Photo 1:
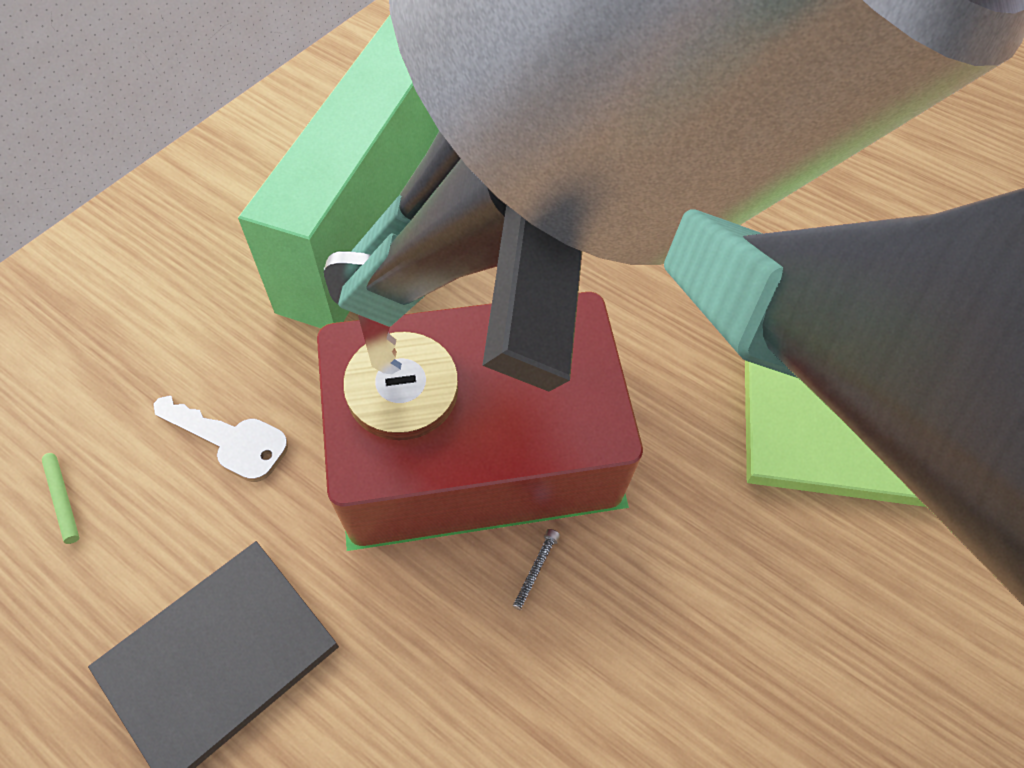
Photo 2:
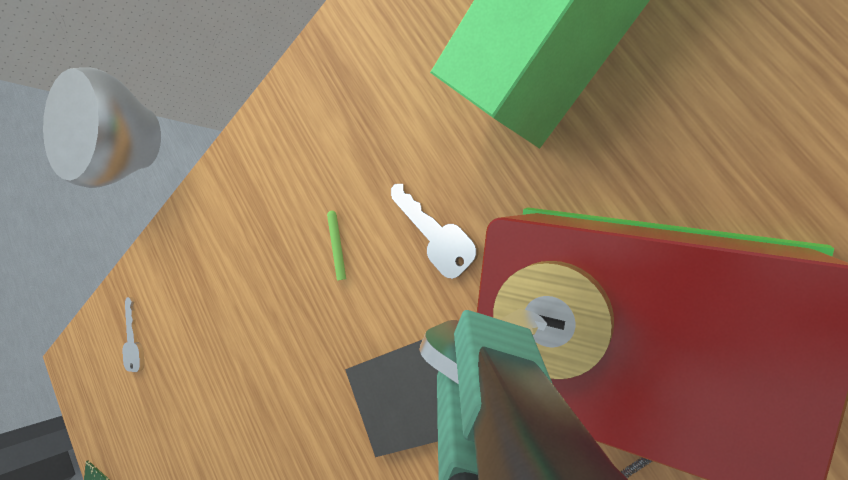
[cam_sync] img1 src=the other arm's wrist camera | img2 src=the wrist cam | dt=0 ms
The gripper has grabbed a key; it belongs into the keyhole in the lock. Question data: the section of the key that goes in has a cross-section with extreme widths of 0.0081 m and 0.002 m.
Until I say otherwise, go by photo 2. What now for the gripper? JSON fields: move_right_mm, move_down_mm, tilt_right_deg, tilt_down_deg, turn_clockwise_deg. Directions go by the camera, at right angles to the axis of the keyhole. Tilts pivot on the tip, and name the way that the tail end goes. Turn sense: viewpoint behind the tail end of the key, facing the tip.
{"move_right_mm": 2.7, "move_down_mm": 1.8, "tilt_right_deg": 0, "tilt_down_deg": 3, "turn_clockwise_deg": -16}
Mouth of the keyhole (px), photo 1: (400, 380)
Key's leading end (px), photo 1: (388, 370)
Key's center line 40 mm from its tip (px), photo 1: (367, 282)
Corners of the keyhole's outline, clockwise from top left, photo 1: (384, 378), (415, 374), (416, 382), (385, 386)
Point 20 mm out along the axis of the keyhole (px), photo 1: (393, 344)
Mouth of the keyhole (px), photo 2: (548, 321)
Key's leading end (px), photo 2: (534, 317)
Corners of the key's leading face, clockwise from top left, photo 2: (532, 311), (540, 316), (537, 322), (529, 318)
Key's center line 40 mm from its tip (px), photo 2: (474, 357)
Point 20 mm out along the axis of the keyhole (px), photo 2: (526, 342)
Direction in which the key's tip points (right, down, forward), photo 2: [0.48, -0.06, 0.87]
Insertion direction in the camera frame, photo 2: [0.48, -0.10, 0.87]
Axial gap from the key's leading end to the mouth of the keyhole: 3.8 mm
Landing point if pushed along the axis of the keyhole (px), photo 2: (538, 314)
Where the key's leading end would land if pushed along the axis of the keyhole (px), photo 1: (389, 377)
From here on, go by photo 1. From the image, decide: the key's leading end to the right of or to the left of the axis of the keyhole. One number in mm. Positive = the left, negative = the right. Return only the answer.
2.7
